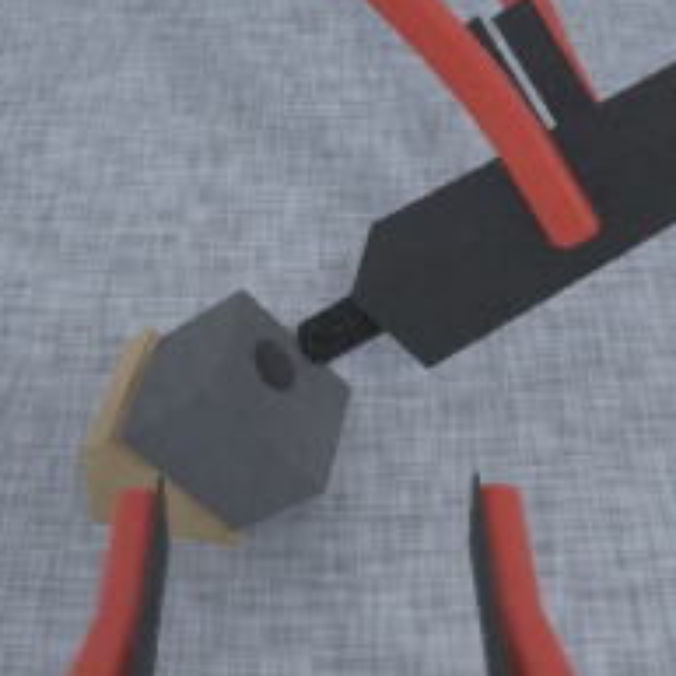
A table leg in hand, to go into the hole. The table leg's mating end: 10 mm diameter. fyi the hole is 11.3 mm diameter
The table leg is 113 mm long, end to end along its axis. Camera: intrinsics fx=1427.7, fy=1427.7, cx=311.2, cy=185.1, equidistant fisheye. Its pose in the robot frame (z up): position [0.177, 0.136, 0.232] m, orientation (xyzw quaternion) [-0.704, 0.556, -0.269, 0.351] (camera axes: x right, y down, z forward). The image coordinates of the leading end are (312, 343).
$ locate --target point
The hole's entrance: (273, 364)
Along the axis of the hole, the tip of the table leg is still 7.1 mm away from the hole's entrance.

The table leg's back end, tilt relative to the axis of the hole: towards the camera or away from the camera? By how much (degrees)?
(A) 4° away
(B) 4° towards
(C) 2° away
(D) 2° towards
D
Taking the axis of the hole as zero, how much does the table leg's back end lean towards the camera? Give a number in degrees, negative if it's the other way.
+2
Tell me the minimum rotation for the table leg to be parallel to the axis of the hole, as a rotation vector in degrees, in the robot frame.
[1, 1, 1]
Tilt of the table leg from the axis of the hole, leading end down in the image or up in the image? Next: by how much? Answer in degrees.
0°
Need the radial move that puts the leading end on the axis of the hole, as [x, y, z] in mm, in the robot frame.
[-4.4, 1.5, 1.9]
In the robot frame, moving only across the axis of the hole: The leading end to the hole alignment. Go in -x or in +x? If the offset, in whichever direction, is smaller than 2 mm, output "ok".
-x
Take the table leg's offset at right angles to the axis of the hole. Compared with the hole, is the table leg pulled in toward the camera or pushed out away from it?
Pushed out
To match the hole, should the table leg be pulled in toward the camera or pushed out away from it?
Pulled in
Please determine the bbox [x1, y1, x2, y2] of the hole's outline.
[253, 338, 294, 391]
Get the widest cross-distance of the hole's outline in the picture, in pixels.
57 px
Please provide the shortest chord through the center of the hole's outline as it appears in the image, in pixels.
35 px
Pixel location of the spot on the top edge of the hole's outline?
(259, 339)
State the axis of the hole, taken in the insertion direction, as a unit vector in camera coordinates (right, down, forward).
[-0.71, 0.46, 0.53]
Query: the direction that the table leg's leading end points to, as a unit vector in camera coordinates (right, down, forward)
[-0.70, 0.45, 0.56]
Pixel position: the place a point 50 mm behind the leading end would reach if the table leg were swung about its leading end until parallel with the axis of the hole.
(513, 231)
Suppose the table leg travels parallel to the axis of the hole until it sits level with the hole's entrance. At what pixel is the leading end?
(287, 357)
